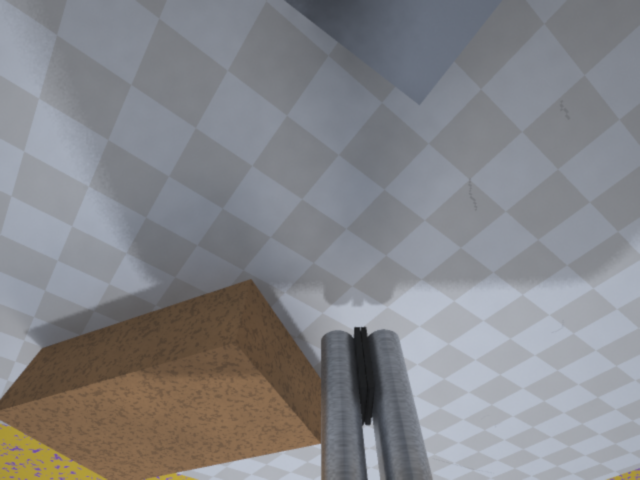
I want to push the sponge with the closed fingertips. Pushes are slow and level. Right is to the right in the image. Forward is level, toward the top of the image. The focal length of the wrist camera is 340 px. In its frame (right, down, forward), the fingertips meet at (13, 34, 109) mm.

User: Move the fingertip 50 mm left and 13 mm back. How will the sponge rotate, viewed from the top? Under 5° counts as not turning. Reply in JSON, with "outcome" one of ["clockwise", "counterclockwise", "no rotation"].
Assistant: {"outcome": "counterclockwise"}

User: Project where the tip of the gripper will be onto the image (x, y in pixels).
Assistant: (212, 370)

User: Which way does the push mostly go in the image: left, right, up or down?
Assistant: left
